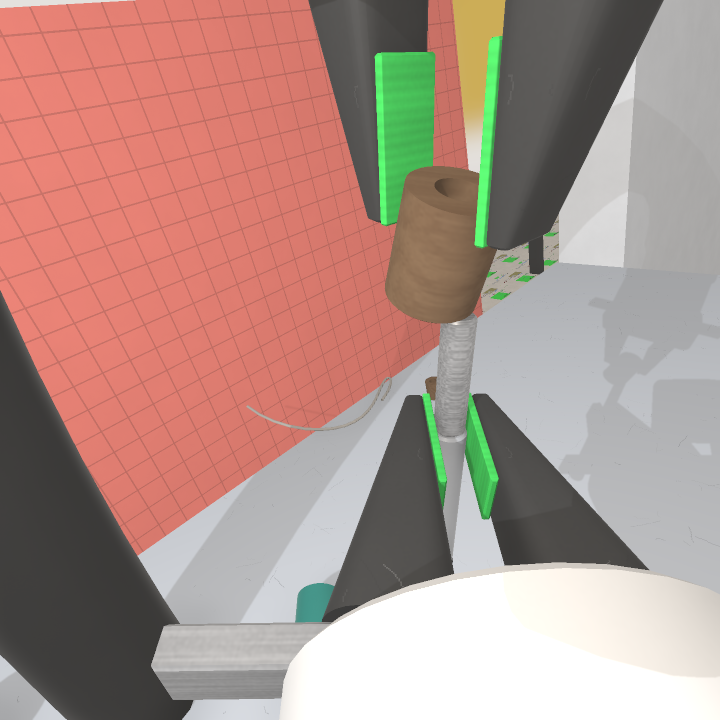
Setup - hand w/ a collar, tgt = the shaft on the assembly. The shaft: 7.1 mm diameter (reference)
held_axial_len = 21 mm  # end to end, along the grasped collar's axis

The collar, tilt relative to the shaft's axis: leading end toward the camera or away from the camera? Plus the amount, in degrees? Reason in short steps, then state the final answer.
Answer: If it were straight, the collar would be seen about 69° from end-on
It's seen about 55° from end-on
Its rear end leans 69 - 55 = 14° toward the camera, so its leading end points away from the camera
So: away, 14°
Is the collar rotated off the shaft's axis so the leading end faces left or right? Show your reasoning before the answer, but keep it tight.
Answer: Leading end at [430, 294]
20 mm back along its center line: [457, 196]
If it were straight, that would be at [436, 186]
The difference has a component of 22.5 px right
At about 5.98 px/mm, that's 22.5 / 5.98 = 3.8 mm
Its rear end leans asin(3.8 / 20) = 11° that way, so its leading end points left
So: left
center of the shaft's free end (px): [459, 314]
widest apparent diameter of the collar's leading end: 93 px
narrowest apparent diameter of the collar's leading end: 53 px
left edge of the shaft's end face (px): [444, 314]
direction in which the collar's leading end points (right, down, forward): [-0.12, 0.70, 0.70]
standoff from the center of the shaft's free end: 3.9 mm
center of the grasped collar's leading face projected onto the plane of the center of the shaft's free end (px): [429, 312]
